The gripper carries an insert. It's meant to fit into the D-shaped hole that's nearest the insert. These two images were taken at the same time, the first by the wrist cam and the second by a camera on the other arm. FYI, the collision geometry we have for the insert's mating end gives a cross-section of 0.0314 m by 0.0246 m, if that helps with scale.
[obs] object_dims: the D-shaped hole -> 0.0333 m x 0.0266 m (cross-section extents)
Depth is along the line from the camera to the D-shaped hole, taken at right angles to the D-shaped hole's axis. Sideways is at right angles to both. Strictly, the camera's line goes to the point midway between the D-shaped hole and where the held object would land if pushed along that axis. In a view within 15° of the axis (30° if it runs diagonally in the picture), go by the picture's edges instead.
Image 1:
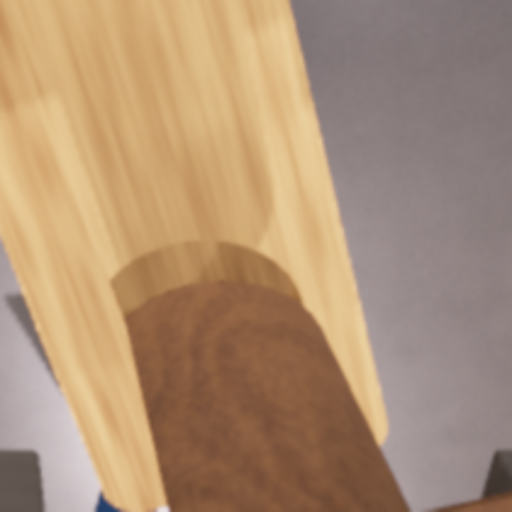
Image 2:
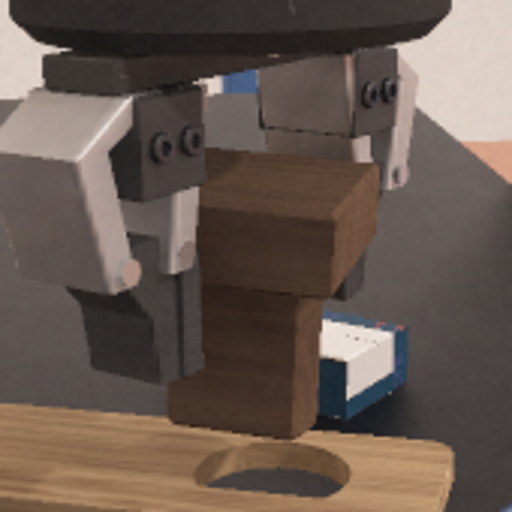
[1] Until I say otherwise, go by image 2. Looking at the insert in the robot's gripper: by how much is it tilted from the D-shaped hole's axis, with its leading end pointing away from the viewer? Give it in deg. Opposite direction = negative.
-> 2
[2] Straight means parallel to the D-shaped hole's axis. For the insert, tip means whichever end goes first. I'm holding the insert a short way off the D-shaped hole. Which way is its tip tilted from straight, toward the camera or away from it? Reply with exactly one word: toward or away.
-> away
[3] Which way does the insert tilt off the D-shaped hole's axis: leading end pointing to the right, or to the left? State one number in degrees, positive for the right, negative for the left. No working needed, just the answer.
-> -3
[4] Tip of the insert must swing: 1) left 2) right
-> 2
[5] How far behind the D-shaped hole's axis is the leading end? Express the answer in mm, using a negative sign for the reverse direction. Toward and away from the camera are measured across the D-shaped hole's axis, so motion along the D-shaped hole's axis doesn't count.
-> 2.1
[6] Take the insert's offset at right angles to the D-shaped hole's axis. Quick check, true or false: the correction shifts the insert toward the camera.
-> True
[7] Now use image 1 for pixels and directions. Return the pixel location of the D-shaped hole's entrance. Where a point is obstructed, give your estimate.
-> (195, 329)
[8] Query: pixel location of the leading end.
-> (209, 360)
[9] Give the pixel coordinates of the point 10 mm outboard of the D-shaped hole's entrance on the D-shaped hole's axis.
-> (214, 384)
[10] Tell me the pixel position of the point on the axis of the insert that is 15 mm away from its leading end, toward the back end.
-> (243, 467)
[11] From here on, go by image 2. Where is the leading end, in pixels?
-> (241, 418)
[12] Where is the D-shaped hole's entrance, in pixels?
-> (272, 472)
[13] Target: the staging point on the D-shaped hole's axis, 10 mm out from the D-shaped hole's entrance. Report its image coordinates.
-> (271, 429)
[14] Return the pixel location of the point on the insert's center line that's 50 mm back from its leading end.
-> (249, 184)
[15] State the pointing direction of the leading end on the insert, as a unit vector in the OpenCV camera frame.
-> [-0.04, 0.92, 0.38]
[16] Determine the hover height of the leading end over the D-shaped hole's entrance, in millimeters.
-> 11.8 mm
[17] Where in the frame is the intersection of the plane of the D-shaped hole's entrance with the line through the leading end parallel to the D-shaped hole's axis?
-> (243, 469)
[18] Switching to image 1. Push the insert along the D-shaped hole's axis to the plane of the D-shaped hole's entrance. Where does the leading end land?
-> (186, 296)
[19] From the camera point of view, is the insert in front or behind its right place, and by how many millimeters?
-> In front, 6.5 mm
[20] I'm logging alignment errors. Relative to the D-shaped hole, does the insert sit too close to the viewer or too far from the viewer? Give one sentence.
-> It sits too close to the viewer.
